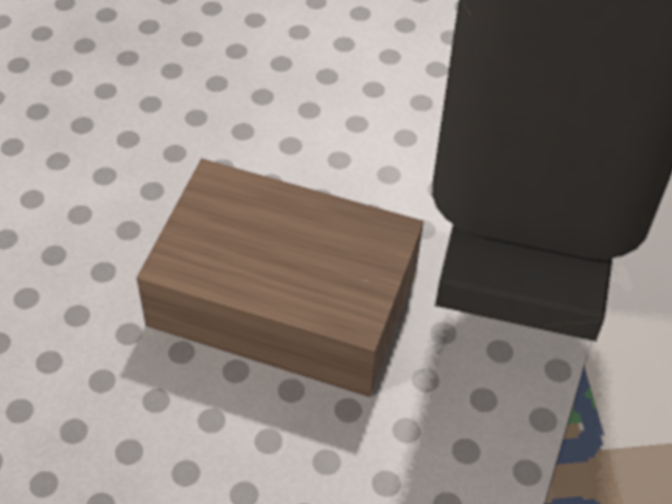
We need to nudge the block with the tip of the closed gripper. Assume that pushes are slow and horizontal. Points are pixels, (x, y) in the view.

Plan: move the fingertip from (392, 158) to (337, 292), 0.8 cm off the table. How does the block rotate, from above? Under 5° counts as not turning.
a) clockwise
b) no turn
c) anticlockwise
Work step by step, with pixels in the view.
In the view, it goes mostly down.
The center of mass is at (282, 273).
The push's line passes right of the center of mass.
Pushing down, right of the center of mass, turns it clockwise.
Answer: a
